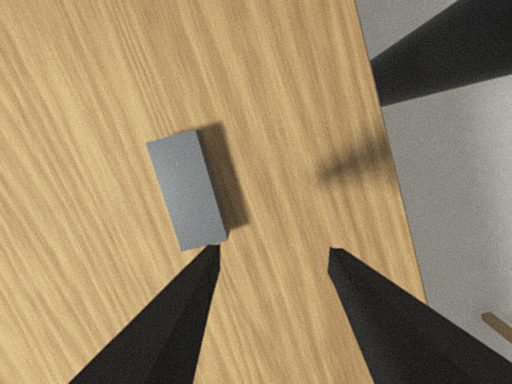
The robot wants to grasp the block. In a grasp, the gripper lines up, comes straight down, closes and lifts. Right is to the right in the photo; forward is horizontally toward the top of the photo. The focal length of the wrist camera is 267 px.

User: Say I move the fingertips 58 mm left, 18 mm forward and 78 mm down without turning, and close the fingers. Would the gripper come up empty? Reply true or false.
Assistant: false
